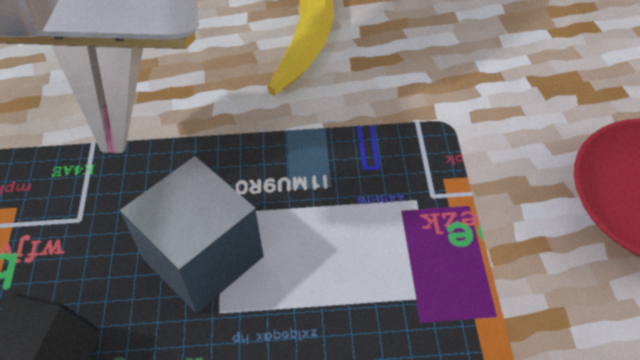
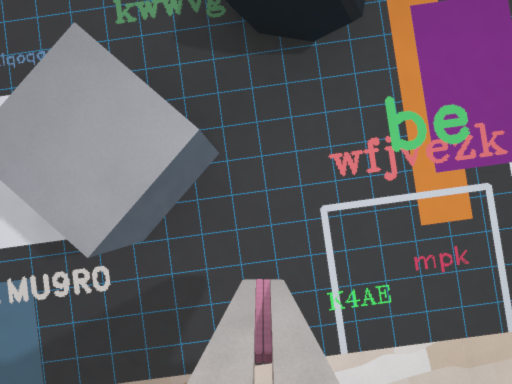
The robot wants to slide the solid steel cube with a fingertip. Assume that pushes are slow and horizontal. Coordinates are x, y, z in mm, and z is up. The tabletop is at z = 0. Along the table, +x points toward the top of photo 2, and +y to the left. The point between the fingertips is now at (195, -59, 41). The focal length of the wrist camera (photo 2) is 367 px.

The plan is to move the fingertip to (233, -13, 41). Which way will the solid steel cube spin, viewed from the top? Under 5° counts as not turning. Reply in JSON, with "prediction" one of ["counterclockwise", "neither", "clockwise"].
{"prediction": "neither"}

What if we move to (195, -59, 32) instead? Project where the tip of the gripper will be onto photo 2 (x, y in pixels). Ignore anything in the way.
(263, 278)

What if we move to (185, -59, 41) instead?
(263, 310)

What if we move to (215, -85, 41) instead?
(340, 222)

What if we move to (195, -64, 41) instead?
(277, 283)

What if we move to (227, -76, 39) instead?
(312, 188)

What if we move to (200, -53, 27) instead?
(248, 260)
